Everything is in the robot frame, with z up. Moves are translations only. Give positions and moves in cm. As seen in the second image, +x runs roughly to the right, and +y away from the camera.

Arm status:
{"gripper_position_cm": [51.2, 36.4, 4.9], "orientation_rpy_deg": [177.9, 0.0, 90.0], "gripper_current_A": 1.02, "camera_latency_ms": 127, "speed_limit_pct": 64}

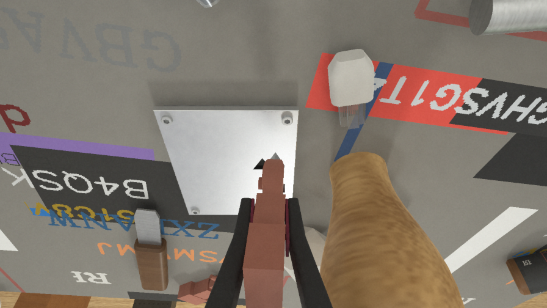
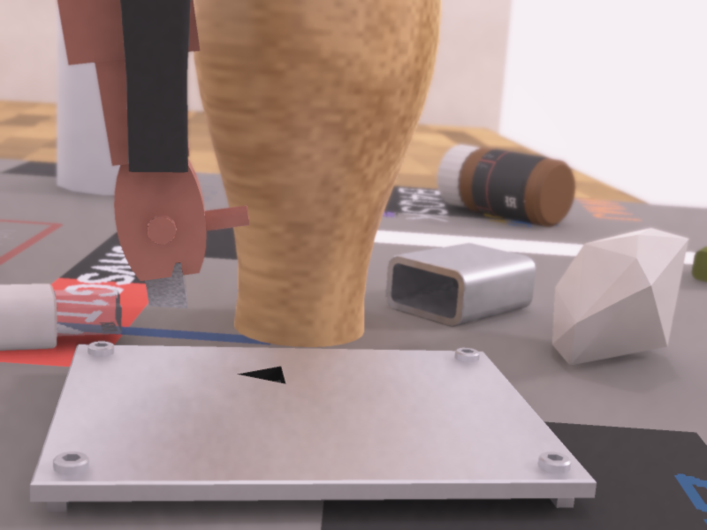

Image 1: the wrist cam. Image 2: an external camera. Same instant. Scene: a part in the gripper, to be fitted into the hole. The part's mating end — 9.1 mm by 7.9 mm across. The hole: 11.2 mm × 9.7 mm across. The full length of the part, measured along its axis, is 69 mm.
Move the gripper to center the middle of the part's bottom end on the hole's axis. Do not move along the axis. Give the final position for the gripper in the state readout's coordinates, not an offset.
[53.1, 35.7, 4.9]
